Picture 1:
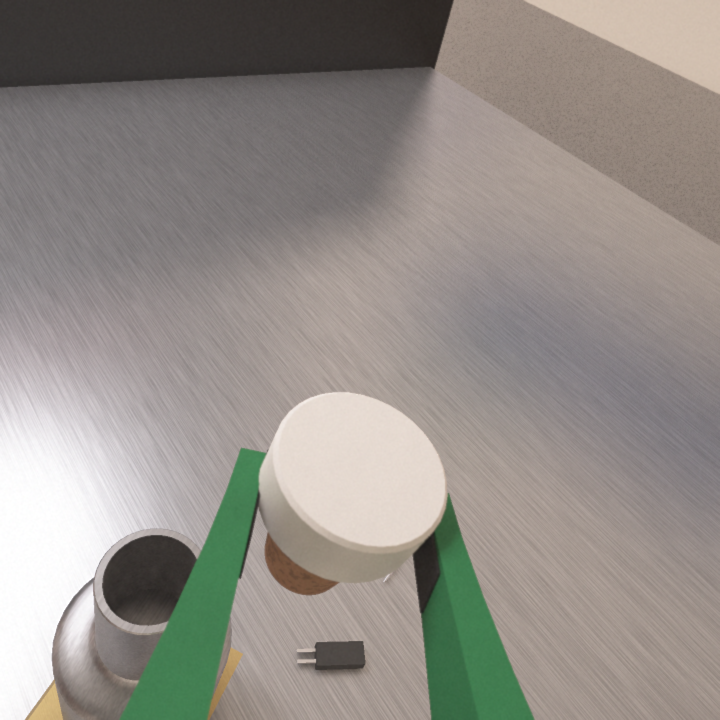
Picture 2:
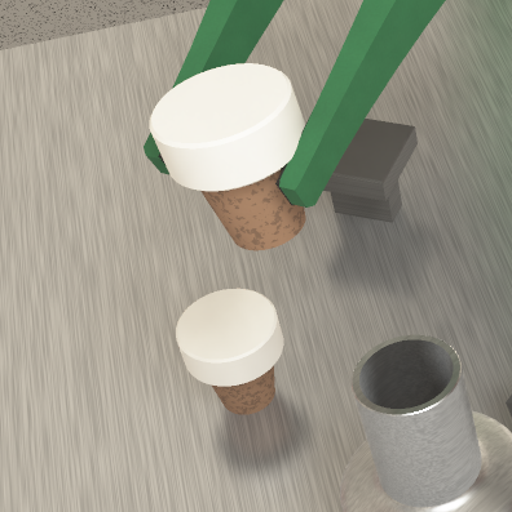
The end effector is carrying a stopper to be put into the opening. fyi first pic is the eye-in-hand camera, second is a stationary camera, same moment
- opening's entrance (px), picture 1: [152, 577]
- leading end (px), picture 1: [305, 553]
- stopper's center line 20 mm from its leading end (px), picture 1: [329, 517]
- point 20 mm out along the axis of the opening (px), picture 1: [155, 549]
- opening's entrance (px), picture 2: [406, 373]
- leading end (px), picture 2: [269, 226]
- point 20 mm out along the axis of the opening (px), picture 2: [394, 327]
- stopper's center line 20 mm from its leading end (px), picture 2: [247, 173]
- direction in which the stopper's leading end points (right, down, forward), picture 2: [0.16, 0.74, 0.66]
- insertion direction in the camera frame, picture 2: [0.10, 0.73, 0.68]
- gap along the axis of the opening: 46.3 mm
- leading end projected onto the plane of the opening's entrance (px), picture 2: [304, 334]
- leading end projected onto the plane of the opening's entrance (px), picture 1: [273, 618]
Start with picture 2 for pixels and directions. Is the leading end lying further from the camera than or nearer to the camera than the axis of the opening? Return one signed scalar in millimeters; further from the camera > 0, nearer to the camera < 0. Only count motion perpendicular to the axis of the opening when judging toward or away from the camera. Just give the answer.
30.3
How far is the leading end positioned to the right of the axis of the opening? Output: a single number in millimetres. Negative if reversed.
-27.0
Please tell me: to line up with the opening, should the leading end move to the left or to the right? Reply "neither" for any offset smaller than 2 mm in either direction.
right
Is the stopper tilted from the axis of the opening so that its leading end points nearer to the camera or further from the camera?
nearer
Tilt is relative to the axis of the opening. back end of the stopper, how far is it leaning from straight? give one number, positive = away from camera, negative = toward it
+2°
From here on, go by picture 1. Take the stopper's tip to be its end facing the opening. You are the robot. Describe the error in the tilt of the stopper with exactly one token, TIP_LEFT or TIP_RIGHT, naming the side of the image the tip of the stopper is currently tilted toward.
TIP_LEFT
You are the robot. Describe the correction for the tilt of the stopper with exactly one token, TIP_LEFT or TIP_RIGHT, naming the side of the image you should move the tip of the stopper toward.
TIP_RIGHT
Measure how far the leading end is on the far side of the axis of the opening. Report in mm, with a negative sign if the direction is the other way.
-3.9
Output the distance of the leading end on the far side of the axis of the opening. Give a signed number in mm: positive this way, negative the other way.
-3.9
